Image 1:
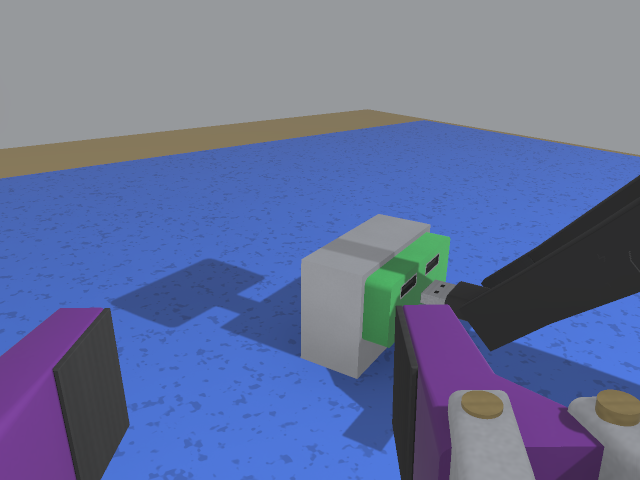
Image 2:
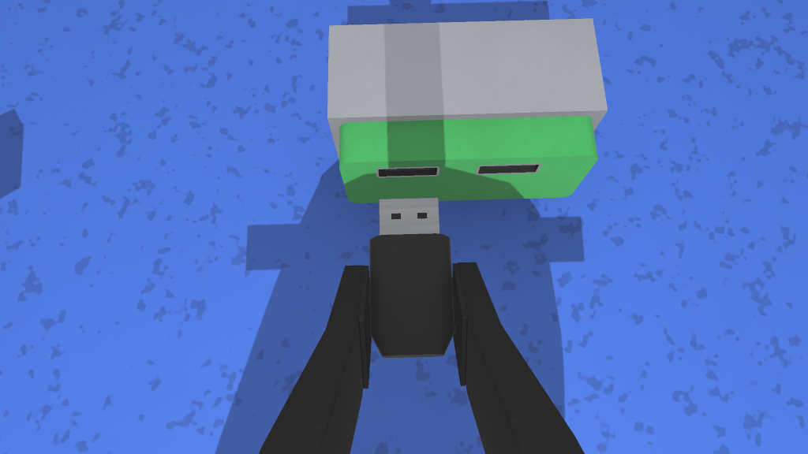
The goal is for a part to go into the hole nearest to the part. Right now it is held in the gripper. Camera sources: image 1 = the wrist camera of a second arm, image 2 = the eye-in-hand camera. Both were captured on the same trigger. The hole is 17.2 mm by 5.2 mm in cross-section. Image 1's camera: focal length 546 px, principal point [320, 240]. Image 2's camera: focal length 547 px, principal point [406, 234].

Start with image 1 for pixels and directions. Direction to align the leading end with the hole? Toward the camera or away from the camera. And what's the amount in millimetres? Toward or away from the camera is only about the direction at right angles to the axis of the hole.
away, 0.1 mm
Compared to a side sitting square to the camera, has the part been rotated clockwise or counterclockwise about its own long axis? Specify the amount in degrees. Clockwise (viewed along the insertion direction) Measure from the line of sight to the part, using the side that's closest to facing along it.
counterclockwise, 27°
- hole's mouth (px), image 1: [408, 285]
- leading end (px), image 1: [427, 290]
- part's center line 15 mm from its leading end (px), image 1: [460, 299]
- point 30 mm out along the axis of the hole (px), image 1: [473, 302]
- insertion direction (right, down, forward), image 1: [-0.85, -0.21, 0.49]
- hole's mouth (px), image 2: [407, 172]
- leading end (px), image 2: [408, 201]
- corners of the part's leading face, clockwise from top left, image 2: [379, 198], [438, 197], [437, 203], [379, 204]
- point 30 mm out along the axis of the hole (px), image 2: [411, 270]
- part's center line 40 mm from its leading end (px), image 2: [412, 340]
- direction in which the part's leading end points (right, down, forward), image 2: [-0.03, -0.95, 0.31]
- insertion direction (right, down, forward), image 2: [-0.03, -0.95, 0.31]
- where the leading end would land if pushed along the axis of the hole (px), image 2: [407, 172]
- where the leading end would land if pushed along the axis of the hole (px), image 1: [408, 285]
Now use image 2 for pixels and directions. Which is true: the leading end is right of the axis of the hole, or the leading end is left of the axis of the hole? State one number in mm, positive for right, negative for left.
-0.1
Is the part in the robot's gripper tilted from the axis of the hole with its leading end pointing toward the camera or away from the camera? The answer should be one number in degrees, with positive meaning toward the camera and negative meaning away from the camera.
0
